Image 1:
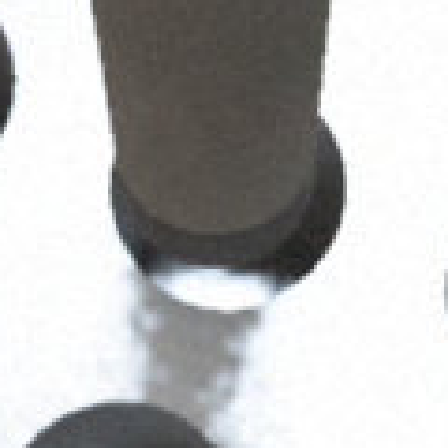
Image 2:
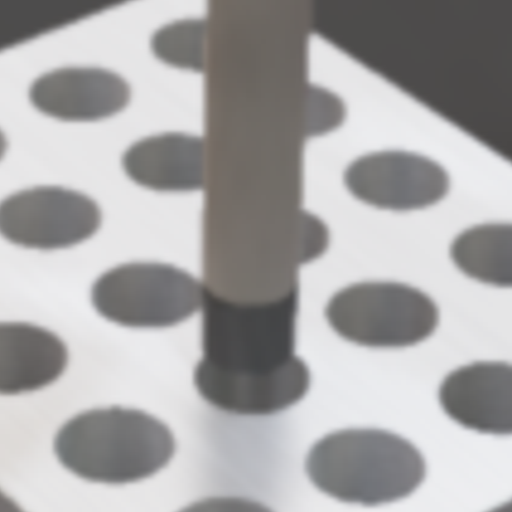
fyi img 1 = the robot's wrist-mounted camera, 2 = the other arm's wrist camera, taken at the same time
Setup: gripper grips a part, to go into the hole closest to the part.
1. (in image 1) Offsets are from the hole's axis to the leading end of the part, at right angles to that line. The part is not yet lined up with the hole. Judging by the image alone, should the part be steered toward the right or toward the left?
Toward the right
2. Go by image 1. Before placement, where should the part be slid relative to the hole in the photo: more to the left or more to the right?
It should be slid more to the right.
